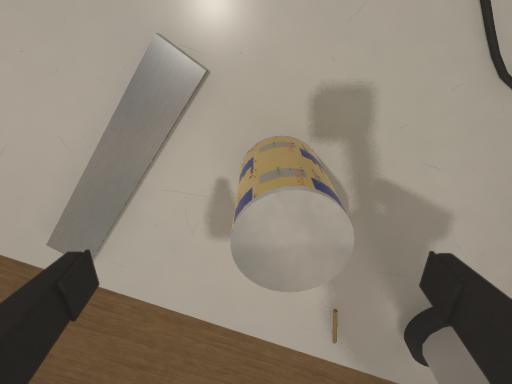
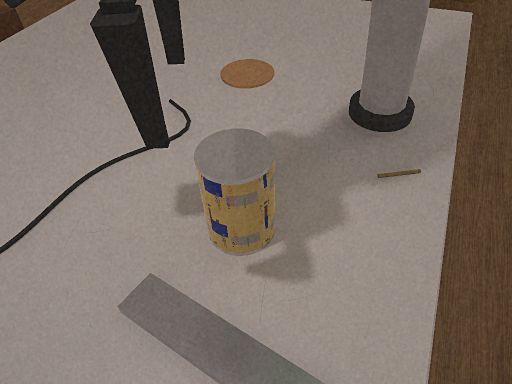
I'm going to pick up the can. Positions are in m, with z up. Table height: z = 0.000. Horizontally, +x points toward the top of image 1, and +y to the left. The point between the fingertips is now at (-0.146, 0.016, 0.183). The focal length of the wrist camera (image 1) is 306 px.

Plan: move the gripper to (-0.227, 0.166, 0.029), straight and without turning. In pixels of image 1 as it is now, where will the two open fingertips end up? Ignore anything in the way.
(30, 224) and (148, 225)

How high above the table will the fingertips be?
0.029 m

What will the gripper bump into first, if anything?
The can
